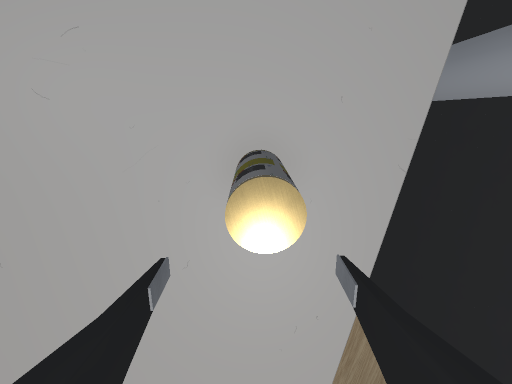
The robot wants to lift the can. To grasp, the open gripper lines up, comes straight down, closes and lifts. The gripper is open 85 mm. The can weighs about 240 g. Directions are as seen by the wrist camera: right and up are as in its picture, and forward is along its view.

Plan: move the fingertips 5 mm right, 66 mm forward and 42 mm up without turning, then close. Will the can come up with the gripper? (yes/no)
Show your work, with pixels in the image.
Open fingertips: (203, 186) and (318, 185)
Their height above the table: 102 mm
Way in: clear.
The fingers overlap it by 32 mm from their tips.
Width at the pads: 50 mm
Once gripped, the pads press on it about 15° from head-on.
Weight: about 240 g
Center of mass: (262, 189), 13 mm horizontally from the middle of where it's gripped
The pads can hold that.
Answer: yes

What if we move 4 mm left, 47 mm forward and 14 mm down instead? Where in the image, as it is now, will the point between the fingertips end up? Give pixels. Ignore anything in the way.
(247, 267)

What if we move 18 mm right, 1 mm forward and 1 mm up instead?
(287, 261)
